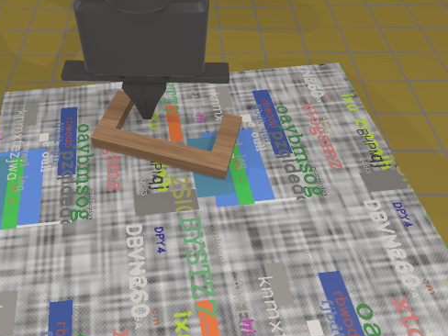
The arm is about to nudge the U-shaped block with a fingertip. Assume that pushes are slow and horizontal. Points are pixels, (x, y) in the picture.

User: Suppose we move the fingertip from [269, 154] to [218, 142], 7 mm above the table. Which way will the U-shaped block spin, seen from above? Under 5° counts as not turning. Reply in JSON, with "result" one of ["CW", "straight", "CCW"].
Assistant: {"result": "straight"}
